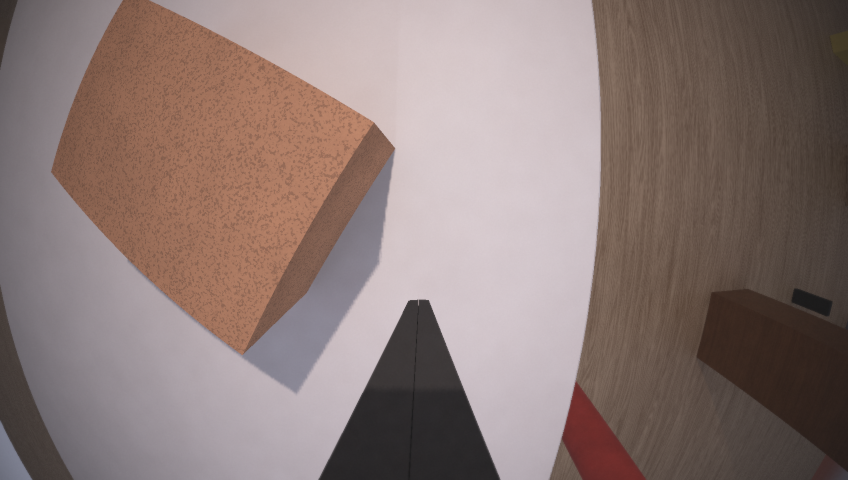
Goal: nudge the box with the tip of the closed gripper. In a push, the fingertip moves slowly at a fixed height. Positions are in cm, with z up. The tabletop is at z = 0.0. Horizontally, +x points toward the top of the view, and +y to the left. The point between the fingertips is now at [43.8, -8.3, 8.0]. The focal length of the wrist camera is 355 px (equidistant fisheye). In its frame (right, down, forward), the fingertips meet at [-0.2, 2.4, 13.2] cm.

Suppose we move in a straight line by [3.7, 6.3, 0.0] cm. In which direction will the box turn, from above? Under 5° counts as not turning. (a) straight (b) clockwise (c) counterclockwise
a

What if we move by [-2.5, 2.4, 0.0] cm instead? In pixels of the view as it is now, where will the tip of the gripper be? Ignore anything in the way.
[358, 361]

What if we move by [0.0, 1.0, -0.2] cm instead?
[393, 302]
